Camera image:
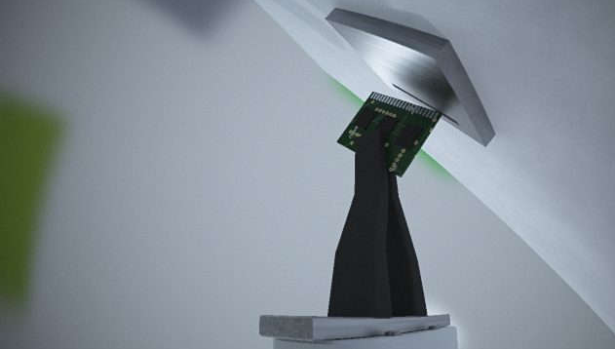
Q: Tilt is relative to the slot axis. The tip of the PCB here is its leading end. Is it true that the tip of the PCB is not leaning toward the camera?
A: Yes

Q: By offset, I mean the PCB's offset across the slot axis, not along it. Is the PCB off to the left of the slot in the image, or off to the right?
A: It's off to the left.

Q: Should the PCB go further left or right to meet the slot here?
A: right

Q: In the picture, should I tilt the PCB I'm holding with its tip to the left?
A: No

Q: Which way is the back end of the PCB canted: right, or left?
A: It's canted right.

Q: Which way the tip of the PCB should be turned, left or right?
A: It should be turned to the right.
